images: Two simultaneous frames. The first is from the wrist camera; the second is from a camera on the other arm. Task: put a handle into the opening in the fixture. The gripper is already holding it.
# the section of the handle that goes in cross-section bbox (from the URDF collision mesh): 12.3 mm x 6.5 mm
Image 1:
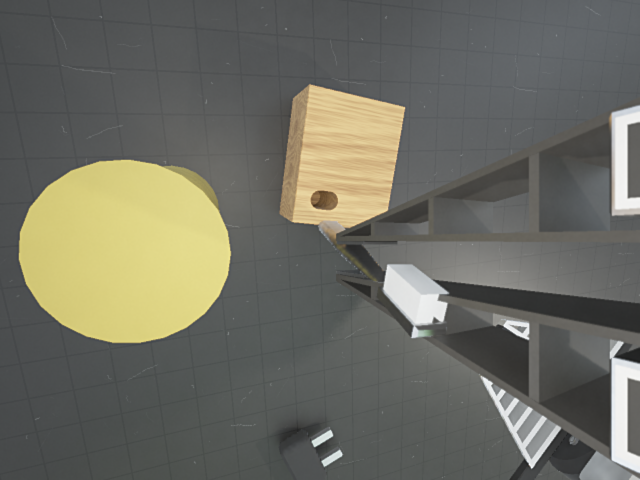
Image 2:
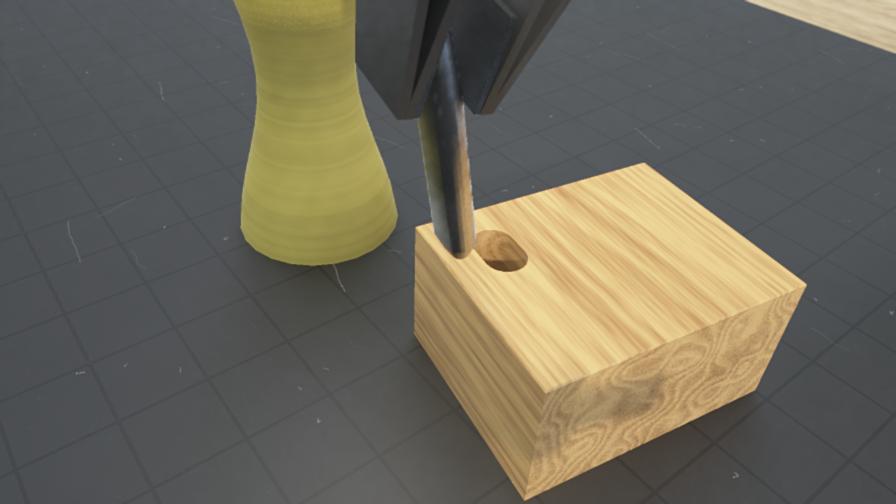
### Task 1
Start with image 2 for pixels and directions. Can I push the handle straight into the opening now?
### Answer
Not yet. Tilt the handle's tail end 8° right and 3° away from the camera, pivoting on its leading end. Roll it 5° clockwise, as seen from its tail end. Shift the handle 10.1 mm right and 8.2 mm away from the camera. Then slide it straight in.
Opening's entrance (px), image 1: (324, 200)
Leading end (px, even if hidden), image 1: (326, 224)
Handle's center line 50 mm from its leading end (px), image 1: (358, 257)
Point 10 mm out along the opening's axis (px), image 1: (330, 202)
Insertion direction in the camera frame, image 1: [-0.30, -0.19, 0.93]
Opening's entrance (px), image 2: (499, 250)
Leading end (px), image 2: (456, 249)
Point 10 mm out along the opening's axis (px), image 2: (502, 217)
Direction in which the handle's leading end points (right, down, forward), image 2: [0.10, 0.74, 0.67]
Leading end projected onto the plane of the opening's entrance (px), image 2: (455, 268)
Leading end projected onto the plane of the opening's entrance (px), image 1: (323, 222)

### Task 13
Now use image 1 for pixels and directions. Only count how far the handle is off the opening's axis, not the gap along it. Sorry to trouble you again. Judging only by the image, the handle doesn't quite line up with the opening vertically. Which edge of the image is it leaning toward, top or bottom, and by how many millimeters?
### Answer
Bottom, 12.2 mm

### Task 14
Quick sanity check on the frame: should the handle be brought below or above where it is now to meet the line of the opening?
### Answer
Above
